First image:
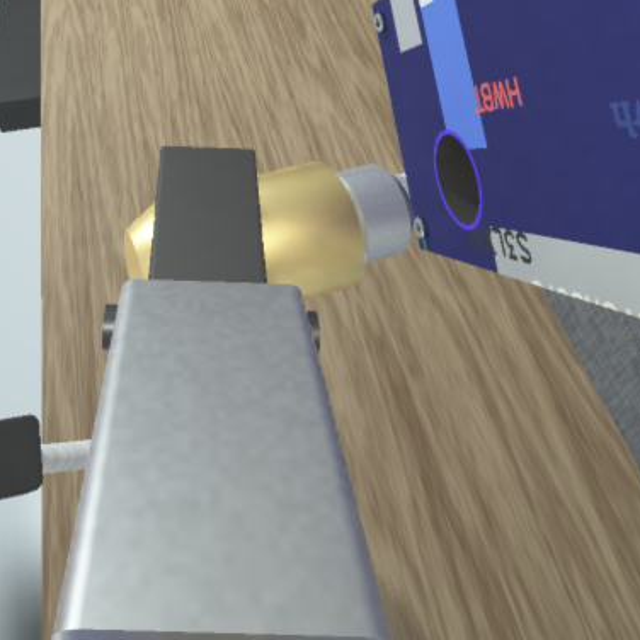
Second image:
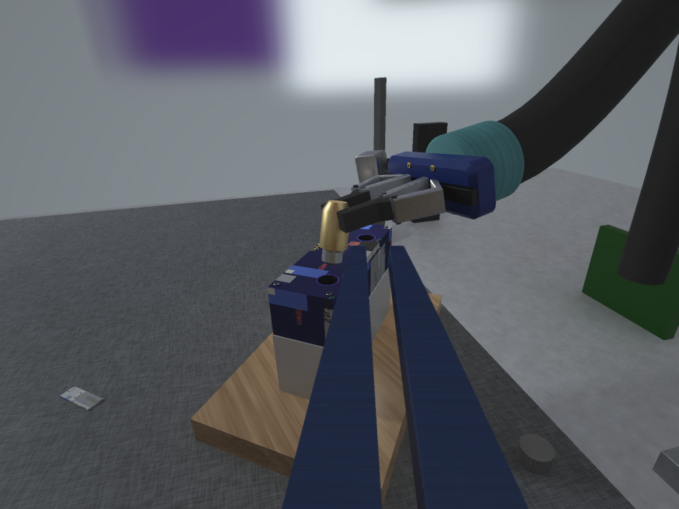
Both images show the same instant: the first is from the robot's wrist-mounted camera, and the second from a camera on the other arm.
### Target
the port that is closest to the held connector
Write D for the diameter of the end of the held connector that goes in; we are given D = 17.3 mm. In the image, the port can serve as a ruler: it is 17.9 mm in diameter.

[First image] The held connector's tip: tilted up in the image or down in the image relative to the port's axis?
up

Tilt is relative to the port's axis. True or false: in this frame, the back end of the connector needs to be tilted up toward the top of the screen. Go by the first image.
True

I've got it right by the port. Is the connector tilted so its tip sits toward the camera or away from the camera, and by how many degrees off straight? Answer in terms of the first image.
Tip away from the camera, 11°

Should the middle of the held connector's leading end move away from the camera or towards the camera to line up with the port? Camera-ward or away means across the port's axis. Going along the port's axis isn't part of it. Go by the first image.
away

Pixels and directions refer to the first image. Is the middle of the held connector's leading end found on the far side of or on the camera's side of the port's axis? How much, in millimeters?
2.9 mm to the camera's side
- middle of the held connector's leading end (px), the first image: (395, 205)
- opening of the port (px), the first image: (456, 179)
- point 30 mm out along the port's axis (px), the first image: (310, 203)
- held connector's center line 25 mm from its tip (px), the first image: (276, 237)
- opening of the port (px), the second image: (327, 279)
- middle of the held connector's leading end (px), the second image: (331, 263)
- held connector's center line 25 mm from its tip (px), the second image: (334, 234)
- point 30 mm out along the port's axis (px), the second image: (326, 247)
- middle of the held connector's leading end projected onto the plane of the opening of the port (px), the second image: (332, 278)
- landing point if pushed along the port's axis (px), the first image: (466, 193)

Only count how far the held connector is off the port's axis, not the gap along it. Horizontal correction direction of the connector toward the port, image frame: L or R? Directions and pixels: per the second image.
L

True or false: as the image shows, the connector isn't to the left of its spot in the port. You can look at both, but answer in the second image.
True
